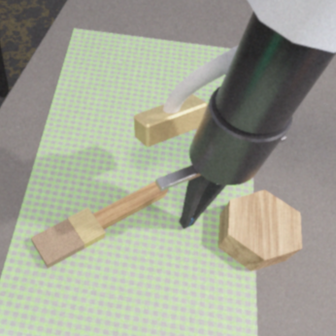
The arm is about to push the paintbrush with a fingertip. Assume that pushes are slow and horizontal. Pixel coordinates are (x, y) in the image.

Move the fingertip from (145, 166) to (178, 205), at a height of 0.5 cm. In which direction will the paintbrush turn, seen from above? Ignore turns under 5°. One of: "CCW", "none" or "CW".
CW
